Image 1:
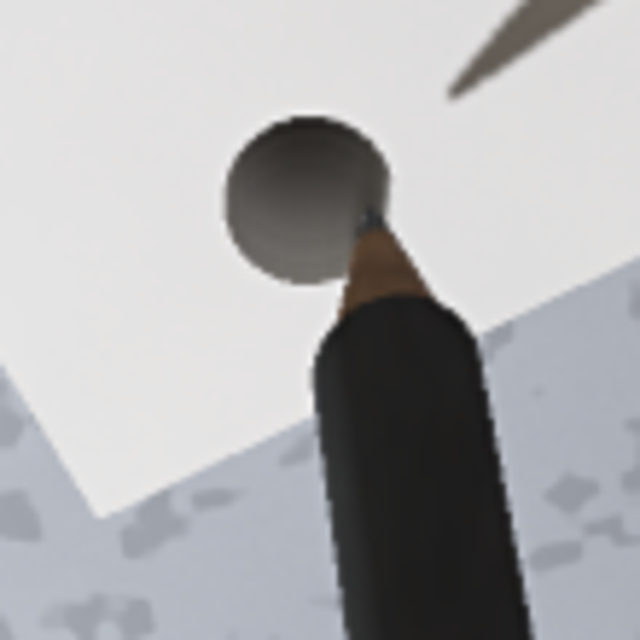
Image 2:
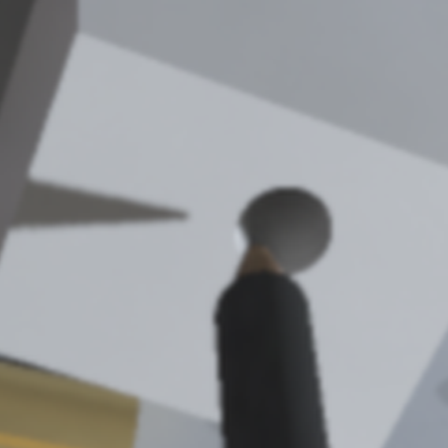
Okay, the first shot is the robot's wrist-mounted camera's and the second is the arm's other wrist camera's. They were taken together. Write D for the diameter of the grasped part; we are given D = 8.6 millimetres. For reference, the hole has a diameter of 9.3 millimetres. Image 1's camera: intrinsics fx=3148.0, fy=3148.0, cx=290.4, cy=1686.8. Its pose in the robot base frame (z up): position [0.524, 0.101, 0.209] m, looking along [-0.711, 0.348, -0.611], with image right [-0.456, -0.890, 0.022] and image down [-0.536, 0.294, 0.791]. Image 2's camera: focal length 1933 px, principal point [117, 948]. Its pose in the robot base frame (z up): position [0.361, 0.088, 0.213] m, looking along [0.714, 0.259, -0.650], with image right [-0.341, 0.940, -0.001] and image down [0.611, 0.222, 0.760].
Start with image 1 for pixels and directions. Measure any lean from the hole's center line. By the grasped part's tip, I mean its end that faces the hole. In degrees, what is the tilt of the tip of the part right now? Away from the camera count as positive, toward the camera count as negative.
-2.8°

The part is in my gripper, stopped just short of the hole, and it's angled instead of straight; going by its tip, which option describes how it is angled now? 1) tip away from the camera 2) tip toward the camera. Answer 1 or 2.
2
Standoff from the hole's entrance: 3.9 mm
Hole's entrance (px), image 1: [309, 202]
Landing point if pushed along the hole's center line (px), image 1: [368, 177]
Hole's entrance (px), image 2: [284, 232]
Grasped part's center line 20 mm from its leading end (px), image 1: [406, 435]
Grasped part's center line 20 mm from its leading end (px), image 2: [264, 345]
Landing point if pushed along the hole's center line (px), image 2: [252, 218]

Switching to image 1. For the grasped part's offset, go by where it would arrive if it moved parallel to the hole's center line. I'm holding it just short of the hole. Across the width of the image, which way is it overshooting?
To the right.

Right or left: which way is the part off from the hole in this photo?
It's off to the right.

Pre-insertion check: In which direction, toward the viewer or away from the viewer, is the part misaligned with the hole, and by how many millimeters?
Toward the viewer, 1.1 mm

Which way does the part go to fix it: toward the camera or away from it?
Away from the camera, 1.1 mm.
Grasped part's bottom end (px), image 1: [371, 214]
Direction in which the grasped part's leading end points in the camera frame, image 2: [0.00, -0.71, 0.70]
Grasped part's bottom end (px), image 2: [253, 239]

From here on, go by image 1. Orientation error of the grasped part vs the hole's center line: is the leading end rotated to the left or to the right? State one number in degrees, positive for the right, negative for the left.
-2.7

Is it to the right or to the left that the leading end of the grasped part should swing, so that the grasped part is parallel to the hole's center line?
Right
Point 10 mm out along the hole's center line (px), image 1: [314, 298]

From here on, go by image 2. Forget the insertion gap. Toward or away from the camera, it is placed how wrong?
Too much toward the camera

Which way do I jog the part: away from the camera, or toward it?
away
